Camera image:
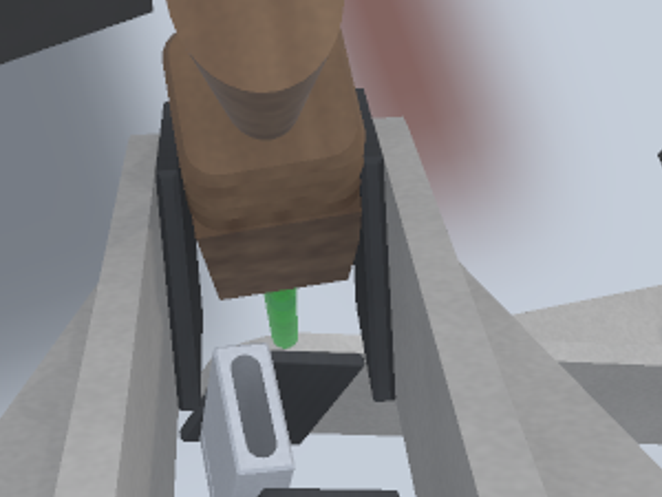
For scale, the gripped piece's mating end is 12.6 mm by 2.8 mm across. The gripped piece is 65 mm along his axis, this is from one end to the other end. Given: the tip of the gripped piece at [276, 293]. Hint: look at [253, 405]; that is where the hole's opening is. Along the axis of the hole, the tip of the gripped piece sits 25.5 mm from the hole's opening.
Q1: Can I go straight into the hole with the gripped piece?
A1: No. Tilt the gripped piece's back end 5 degrees right and 14 degrees away from the camera, pivoting on its tip. Then guide it straight in.
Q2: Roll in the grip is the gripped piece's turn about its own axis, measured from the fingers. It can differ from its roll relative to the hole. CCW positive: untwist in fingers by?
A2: -6°
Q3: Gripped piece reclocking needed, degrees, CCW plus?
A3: -6°
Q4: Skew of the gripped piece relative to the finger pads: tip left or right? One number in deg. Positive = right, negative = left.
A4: 0
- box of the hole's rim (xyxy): [231, 354, 276, 457]
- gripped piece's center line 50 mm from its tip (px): [260, 81]
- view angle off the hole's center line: 28 degrees
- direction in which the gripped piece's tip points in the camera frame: [0.14, 0.46, 0.88]
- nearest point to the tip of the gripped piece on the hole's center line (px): [276, 292]
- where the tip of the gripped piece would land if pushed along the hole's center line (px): [253, 406]
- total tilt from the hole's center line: 15 degrees
